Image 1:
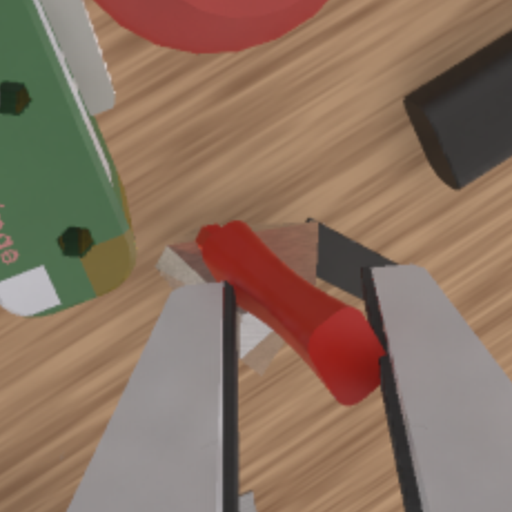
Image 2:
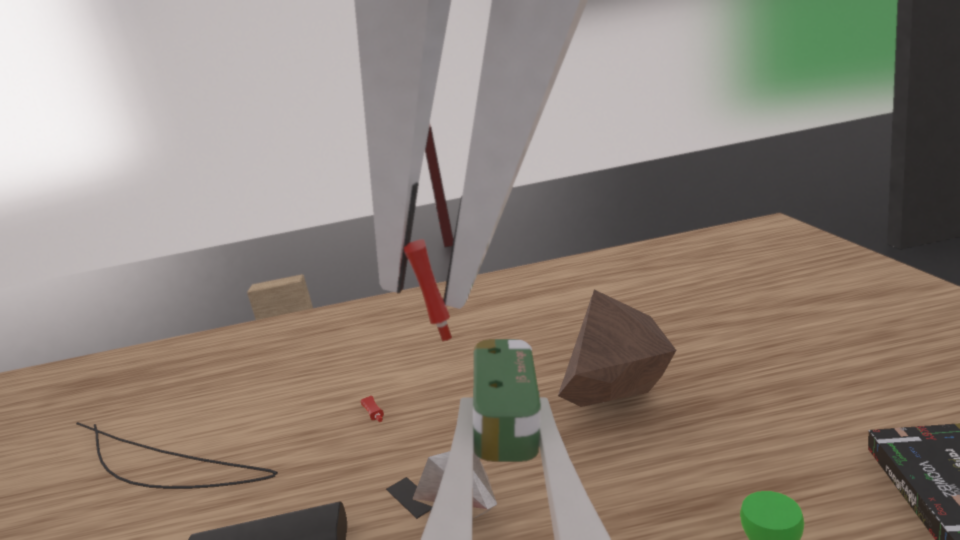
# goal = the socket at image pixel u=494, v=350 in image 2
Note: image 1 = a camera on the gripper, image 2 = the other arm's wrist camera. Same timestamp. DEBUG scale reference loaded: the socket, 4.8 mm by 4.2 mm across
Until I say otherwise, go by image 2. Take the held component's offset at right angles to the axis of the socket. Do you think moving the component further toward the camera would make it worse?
No

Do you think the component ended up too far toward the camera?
No

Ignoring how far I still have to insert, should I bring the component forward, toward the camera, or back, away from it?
I should bring it forward.

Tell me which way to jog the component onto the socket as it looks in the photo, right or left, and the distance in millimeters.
Right, 15.8 millimeters

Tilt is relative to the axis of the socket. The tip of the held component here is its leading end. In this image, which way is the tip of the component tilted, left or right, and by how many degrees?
Right, 16 degrees

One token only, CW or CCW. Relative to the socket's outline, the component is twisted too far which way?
CCW

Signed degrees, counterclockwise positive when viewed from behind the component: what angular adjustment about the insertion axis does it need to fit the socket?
-9

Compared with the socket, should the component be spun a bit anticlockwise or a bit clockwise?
clockwise
